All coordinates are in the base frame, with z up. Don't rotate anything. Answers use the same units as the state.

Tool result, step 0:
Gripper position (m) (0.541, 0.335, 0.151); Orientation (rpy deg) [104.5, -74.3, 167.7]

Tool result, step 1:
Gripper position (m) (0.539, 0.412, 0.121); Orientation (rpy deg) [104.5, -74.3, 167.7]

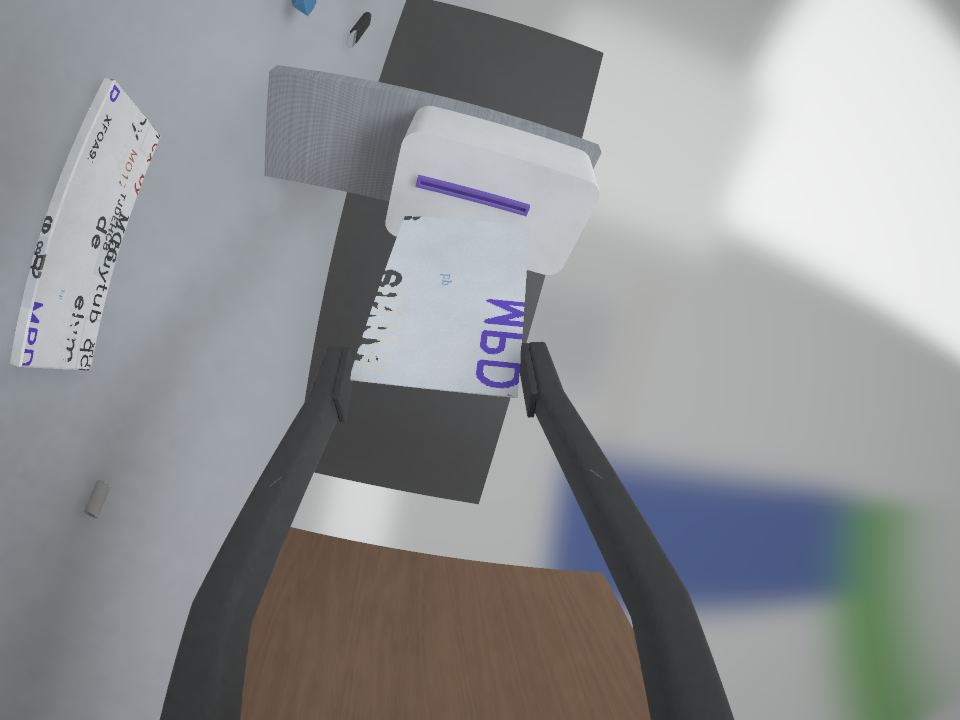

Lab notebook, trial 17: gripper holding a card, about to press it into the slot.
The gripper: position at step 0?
(0.541, 0.335, 0.151)
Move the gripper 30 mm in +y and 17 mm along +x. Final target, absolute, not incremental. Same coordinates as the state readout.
(0.556, 0.442, 0.121)
